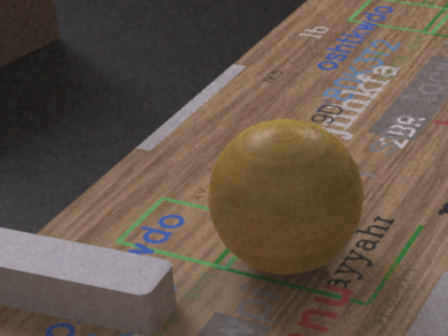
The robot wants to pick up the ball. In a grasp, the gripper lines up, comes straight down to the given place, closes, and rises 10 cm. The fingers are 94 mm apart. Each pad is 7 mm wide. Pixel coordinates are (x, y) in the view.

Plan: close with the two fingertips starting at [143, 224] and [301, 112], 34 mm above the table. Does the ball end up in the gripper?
No.
